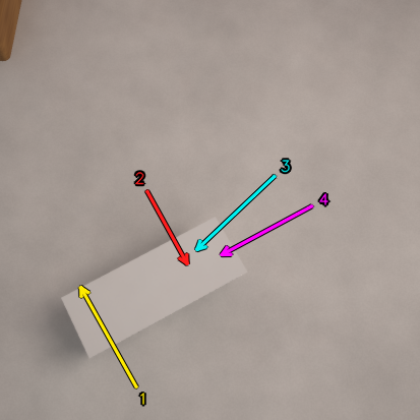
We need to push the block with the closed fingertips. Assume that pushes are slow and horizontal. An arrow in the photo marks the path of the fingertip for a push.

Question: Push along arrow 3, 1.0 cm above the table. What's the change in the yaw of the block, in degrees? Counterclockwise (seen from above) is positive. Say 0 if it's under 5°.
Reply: 0
